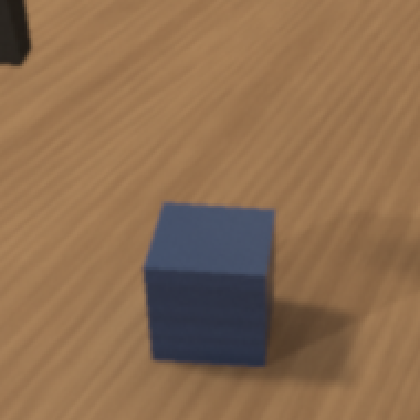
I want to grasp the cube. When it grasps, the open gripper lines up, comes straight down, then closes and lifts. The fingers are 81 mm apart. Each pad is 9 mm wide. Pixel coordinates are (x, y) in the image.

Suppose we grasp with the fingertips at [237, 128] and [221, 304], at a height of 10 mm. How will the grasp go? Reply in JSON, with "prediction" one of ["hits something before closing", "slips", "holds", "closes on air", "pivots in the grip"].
{"prediction": "hits something before closing"}
